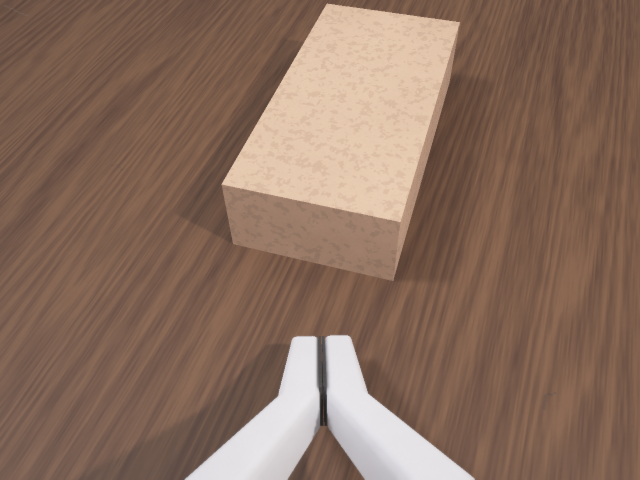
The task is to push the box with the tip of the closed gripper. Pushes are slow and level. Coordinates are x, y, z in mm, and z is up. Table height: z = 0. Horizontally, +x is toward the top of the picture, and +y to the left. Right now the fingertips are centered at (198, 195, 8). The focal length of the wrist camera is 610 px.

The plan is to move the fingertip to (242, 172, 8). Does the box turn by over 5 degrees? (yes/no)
yes
